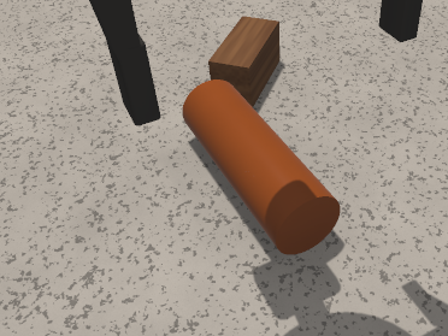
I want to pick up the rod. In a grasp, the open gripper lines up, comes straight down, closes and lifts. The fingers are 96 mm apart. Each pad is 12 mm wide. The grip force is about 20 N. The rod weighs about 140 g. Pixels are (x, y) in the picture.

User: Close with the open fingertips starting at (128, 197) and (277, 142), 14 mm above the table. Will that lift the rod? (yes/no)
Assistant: yes
